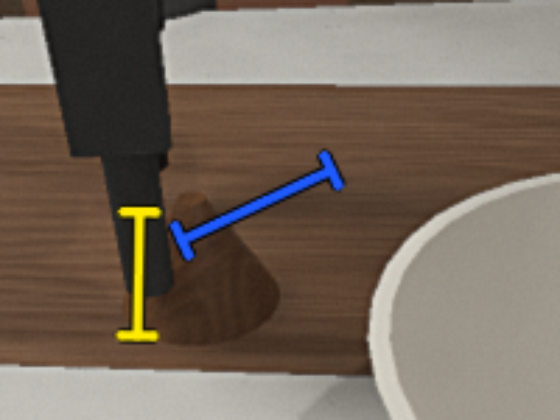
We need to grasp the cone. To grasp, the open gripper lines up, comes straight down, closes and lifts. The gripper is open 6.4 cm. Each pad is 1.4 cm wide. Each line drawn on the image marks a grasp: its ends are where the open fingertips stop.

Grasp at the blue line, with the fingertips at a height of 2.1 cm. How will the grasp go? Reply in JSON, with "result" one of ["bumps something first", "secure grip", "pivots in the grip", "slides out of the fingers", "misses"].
{"result": "bumps something first"}
